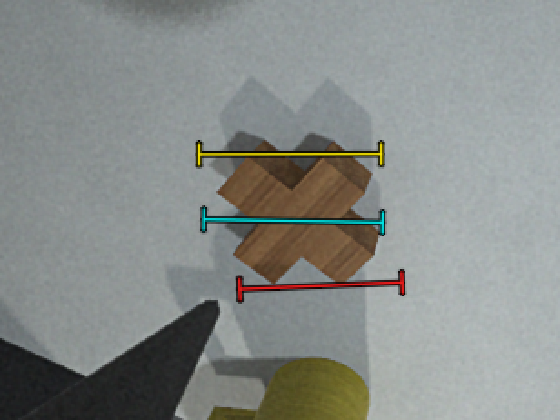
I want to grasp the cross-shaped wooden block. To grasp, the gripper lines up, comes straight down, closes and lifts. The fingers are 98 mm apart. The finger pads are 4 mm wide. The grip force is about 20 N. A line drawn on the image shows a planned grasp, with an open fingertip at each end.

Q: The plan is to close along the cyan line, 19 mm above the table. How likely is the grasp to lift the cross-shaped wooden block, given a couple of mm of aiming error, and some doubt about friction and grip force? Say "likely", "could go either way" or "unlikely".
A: likely
